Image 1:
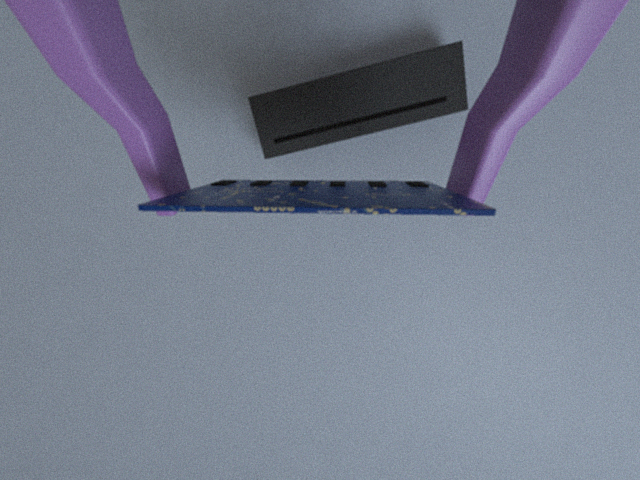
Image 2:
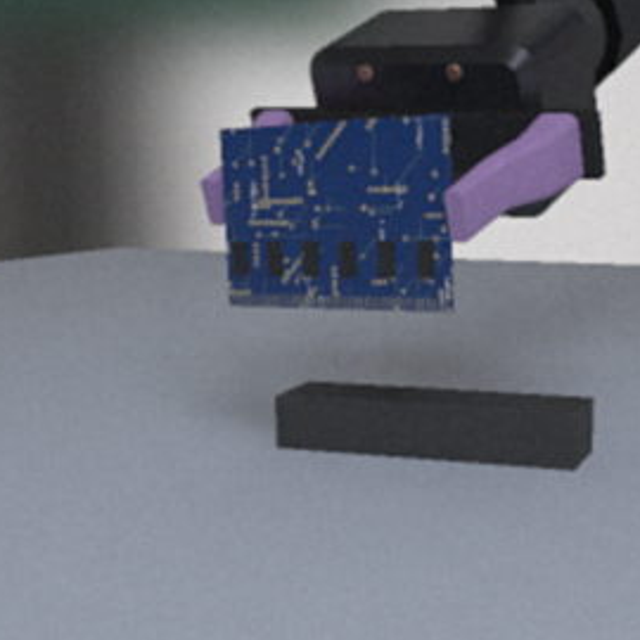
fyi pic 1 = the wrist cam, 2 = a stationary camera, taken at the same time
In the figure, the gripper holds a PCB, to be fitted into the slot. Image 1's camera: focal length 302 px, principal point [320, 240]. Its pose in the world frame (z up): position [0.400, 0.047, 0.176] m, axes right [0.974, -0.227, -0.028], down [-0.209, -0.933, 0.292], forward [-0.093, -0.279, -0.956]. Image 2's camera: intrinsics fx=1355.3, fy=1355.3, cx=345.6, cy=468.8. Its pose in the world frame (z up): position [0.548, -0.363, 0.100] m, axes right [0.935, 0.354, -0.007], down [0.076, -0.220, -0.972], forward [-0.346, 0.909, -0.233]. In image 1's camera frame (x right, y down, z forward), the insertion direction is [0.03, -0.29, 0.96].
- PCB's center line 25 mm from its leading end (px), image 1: [319, 190]
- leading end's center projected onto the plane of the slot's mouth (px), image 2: [337, 407]
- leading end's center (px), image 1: [323, 182]
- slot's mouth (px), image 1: [357, 120]

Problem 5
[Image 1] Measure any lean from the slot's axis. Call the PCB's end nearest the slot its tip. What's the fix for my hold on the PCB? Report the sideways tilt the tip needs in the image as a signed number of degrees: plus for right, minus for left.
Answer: -2.1°

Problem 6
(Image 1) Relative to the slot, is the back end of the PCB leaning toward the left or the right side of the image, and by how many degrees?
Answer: Toward the left side, 2.1 degrees
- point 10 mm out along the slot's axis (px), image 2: [422, 369]
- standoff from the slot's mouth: 31.5 mm
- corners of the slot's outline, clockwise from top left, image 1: [275, 138], [443, 95], [444, 101], [276, 143]
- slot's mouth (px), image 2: [422, 399]
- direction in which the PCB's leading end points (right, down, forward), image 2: [0.04, 0.97, 0.22]
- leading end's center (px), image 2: [336, 308]
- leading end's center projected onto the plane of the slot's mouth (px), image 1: [324, 175]
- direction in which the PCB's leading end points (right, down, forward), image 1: [0.06, -0.30, 0.95]
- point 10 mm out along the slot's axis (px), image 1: [359, 118]
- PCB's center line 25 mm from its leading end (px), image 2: [332, 228]

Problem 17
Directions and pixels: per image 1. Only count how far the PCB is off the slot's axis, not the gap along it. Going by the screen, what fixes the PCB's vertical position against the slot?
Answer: Bring it higher
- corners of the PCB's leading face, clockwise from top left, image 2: [234, 306], [237, 305], [448, 311], [446, 312]

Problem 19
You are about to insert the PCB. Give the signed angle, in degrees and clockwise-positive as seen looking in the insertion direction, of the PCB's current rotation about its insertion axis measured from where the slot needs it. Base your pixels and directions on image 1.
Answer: +13.1°

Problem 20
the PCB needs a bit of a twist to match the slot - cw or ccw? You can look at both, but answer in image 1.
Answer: ccw
